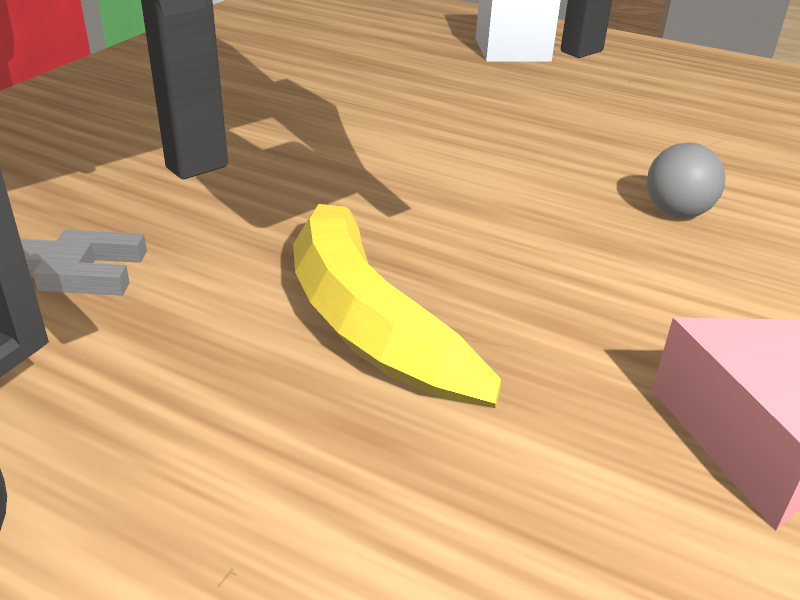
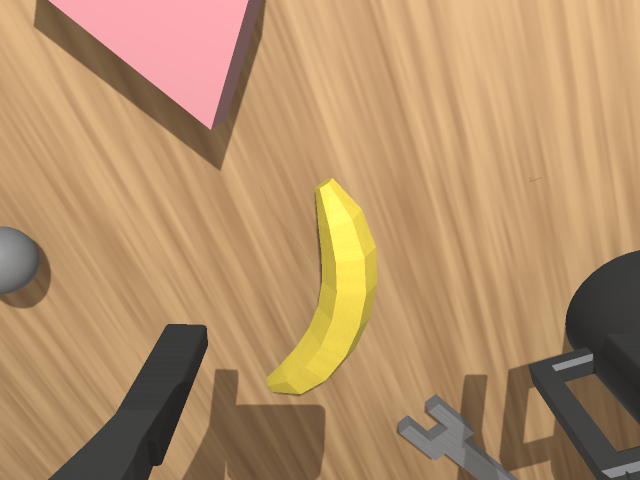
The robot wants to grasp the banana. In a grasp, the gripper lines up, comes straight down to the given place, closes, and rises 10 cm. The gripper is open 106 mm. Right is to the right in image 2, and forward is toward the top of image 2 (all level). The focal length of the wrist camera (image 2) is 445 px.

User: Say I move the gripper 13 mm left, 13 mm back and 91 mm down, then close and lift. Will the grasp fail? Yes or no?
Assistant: No

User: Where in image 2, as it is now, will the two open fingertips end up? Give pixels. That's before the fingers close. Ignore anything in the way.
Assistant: (227, 247) and (453, 253)

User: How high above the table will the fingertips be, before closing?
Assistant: 6 mm
